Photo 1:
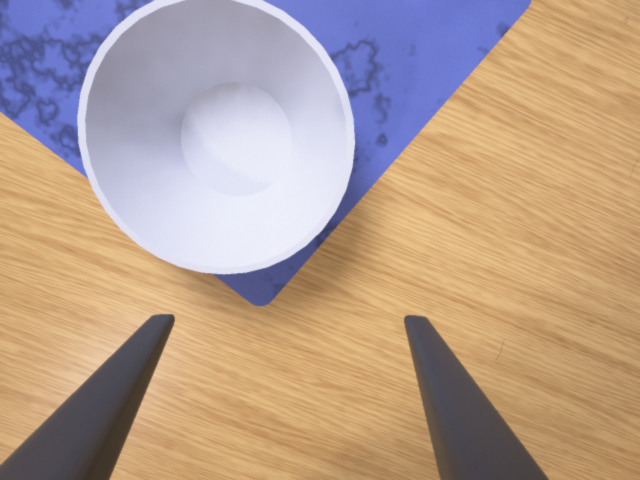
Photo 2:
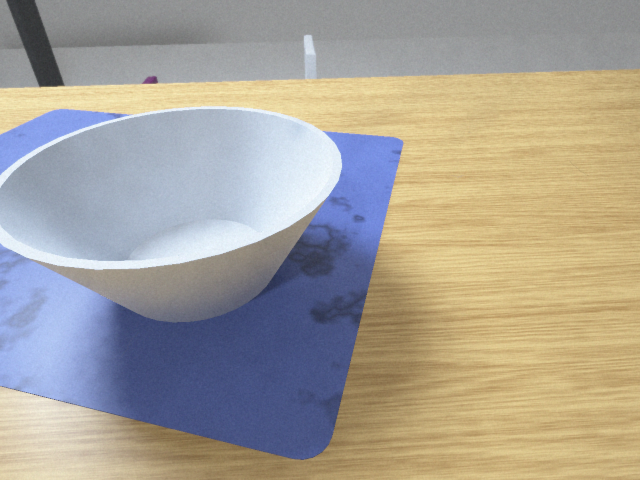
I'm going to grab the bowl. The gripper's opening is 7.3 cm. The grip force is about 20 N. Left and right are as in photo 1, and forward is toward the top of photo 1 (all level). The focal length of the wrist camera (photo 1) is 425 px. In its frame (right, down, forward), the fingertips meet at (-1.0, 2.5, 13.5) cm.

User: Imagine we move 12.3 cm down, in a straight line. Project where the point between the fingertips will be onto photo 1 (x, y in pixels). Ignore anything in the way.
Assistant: (304, 231)

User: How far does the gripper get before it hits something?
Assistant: About 8.4 cm

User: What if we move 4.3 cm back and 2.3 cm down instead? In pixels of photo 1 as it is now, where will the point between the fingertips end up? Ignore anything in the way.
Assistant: (295, 395)

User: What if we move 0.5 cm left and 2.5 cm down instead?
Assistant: (280, 290)

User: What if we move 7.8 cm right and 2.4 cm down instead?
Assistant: (504, 292)

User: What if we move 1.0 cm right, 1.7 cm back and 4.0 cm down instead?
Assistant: (320, 316)

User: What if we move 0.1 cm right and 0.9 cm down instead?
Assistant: (295, 307)

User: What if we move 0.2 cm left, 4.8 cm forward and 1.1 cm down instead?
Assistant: (281, 164)
